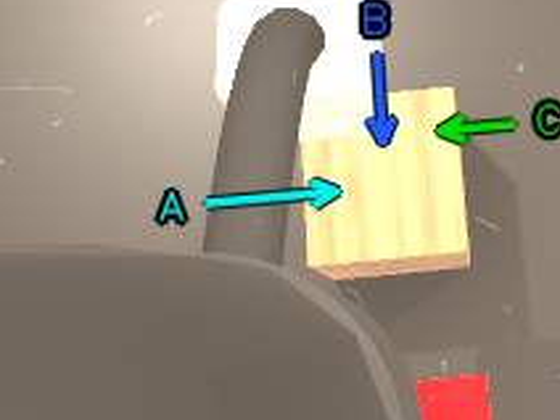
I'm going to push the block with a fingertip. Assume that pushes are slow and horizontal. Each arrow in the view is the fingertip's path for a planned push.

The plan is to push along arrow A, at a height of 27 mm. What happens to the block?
It slides along with almost no turn.
